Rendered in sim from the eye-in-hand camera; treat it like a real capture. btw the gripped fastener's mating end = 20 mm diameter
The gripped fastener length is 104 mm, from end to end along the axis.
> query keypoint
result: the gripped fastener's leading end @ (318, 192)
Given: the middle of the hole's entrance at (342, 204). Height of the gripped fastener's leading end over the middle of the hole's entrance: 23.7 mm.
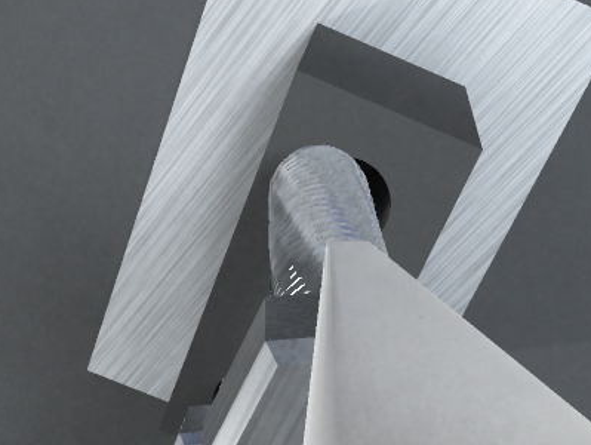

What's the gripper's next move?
Swing the gripped fastener's tail end 6° to the left, pivoting on its tip. Move the gripped fastener 6 mm to the right and 9 mm away from the viewer. Then push it straight in.
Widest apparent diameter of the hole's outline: 96 px
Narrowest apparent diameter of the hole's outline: 93 px
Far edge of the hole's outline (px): (334, 249)
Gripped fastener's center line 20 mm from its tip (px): (322, 224)
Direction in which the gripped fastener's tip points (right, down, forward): [0.01, -0.51, 0.86]
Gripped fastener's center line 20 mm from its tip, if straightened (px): (310, 224)
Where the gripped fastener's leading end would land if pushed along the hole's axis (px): (325, 160)
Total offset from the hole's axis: 11 mm
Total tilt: 6°
